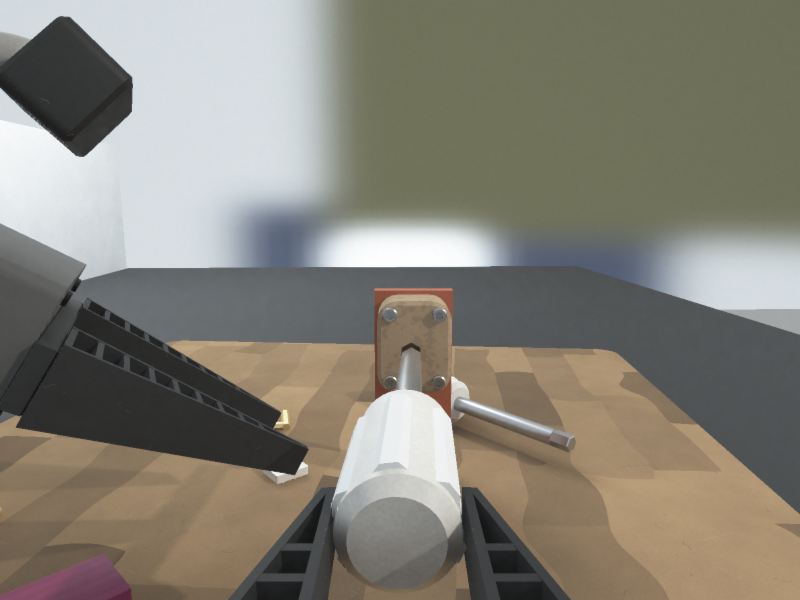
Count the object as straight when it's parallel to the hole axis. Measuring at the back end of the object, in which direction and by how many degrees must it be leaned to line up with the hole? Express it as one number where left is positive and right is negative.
-3°
